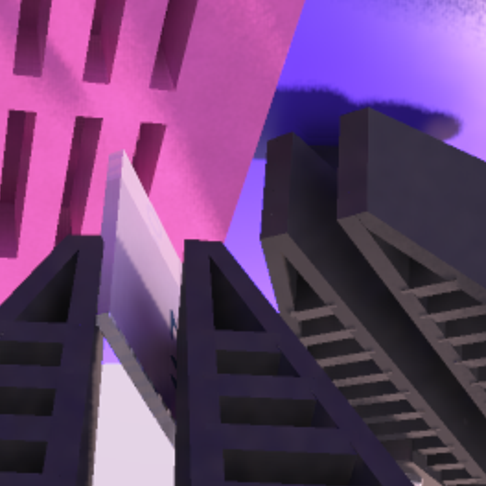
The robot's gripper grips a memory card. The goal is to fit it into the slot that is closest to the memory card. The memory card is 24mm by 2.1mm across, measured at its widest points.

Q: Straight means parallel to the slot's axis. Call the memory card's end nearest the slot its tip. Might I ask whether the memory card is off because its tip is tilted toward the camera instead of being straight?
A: No

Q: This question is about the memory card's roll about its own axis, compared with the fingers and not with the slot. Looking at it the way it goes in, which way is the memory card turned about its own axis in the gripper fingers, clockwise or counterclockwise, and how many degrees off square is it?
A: 24.8° counterclockwise

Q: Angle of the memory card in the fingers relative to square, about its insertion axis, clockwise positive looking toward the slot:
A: -24.8°

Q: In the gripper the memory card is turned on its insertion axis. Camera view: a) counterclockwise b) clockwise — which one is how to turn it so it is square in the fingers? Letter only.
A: b

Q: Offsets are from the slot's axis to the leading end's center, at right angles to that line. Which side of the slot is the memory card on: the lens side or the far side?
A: the far side

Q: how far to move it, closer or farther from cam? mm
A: closer, 2 mm

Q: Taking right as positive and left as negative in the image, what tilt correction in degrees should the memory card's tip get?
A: -8.8°

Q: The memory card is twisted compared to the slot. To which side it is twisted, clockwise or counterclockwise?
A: Counterclockwise

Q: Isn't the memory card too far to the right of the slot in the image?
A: Yes
